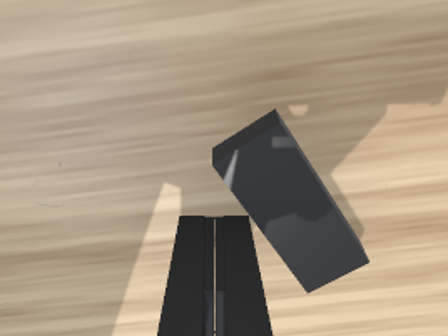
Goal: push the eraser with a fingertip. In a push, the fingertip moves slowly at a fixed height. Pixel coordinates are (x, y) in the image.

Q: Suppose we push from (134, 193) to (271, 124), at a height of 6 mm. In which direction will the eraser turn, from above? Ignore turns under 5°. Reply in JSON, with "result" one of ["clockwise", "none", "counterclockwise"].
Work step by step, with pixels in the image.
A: In the image, it goes mostly right.
The center of mass is at (292, 206).
The push's line passes above the center of mass.
Pushing right, above the center of mass, turns it clockwise.
Answer: {"result": "clockwise"}
